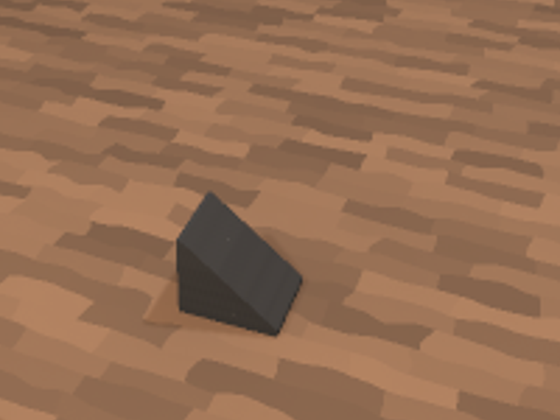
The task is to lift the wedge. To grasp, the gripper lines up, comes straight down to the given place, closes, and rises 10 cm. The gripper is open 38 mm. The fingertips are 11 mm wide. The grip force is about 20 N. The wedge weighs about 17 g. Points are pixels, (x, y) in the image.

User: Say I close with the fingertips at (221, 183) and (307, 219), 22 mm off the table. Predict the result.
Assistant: The fingers miss it, and close on air.
